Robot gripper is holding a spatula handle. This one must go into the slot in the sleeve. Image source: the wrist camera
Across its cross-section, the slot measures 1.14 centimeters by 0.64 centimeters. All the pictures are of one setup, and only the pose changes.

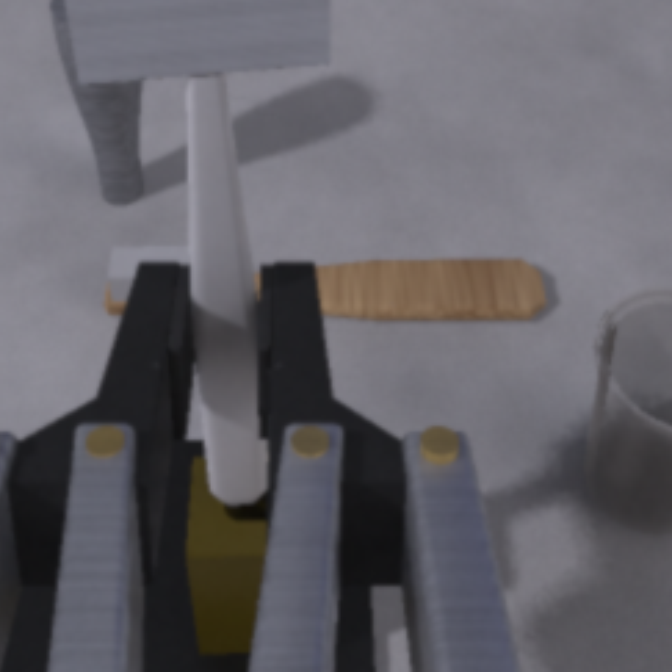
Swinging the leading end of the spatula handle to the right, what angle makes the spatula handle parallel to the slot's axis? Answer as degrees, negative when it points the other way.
-0.3
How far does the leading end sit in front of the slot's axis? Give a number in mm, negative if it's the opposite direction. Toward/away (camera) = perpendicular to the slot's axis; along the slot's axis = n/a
-1
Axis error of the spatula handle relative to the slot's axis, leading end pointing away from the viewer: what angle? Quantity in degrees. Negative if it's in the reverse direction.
-1.4
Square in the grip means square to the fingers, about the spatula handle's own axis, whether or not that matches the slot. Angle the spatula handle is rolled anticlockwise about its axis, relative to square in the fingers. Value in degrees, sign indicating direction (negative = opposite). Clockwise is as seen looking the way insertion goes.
6.2
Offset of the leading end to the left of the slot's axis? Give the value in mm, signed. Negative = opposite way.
3
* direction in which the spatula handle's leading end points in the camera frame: [0.01, 0.79, 0.62]

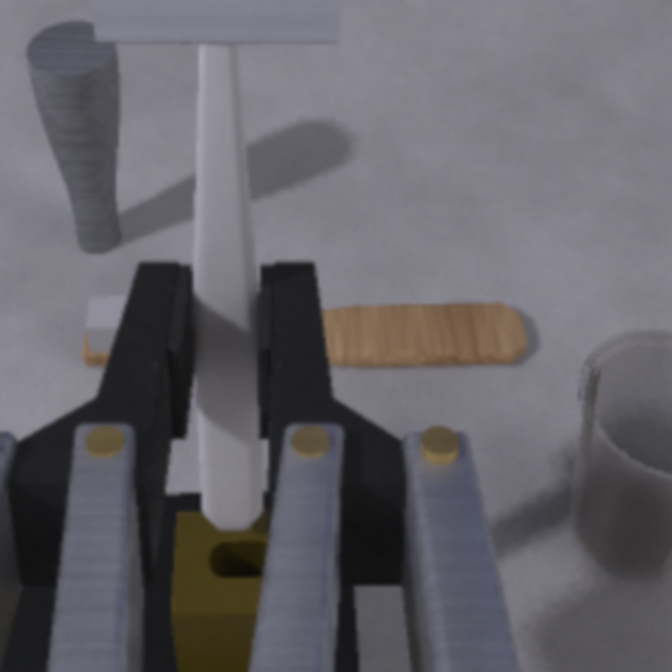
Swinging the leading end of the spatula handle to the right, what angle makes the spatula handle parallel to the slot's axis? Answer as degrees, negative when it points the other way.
0.9
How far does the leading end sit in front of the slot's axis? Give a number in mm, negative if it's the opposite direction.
-3
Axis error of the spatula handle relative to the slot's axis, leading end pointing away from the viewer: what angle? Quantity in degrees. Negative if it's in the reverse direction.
-5.8
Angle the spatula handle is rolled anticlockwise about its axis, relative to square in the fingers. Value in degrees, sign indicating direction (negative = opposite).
0.0
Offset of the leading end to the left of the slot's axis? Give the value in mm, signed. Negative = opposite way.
1
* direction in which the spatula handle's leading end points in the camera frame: [-0.01, 0.85, 0.53]
